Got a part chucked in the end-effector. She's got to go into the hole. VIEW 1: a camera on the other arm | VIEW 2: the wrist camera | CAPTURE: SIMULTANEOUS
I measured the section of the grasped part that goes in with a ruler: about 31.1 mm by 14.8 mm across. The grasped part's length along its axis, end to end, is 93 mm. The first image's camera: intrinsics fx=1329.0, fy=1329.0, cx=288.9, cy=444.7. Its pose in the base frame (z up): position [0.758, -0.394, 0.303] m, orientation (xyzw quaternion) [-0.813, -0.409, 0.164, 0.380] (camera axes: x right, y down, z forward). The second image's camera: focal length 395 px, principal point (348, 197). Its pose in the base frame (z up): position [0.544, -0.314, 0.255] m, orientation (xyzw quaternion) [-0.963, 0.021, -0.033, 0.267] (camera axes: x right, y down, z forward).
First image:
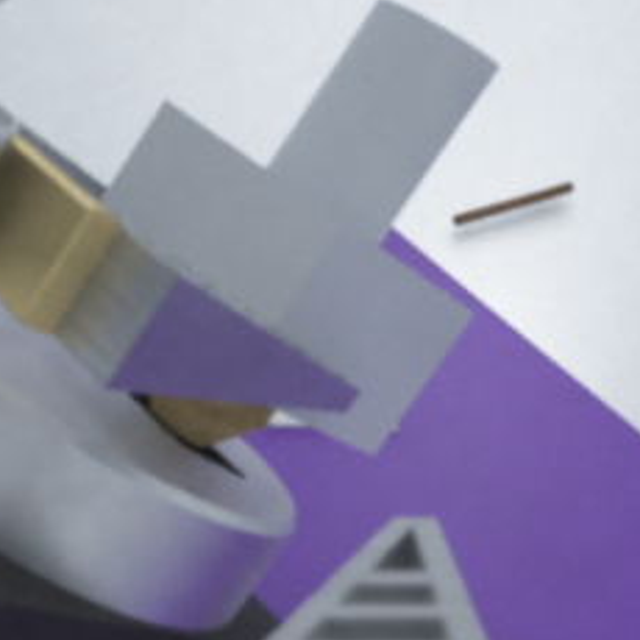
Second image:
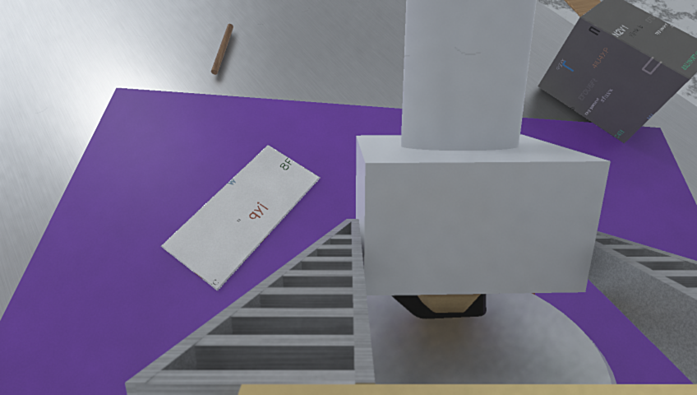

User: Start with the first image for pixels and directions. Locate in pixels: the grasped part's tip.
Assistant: (172, 424)
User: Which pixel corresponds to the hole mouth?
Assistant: (178, 427)
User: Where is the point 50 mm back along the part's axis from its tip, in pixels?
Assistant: (311, 218)
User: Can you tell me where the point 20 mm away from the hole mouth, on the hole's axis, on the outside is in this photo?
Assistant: (232, 347)
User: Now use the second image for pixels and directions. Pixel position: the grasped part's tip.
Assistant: (446, 306)
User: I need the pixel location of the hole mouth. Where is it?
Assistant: (444, 303)
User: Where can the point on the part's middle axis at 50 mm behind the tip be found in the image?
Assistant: (458, 156)
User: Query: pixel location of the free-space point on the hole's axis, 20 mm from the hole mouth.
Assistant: (448, 248)
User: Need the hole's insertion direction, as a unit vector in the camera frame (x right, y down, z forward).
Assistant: [0.00, 0.96, 0.29]
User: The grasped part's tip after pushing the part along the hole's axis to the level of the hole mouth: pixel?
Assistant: (446, 306)
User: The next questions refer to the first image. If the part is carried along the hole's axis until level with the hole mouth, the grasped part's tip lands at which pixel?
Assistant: (172, 424)
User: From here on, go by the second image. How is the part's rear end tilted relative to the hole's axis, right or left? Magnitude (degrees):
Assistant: 0°
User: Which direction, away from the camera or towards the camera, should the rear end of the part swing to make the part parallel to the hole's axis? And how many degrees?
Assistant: 0°
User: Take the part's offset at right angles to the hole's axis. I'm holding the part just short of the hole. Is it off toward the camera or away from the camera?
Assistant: It's off toward the camera.
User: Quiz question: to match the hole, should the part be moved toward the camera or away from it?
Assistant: Away from it
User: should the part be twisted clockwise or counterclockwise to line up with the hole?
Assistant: counterclockwise
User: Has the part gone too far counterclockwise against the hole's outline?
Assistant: No
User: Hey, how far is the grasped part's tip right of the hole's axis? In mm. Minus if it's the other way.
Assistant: 0.9
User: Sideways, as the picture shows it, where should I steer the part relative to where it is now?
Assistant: Further left
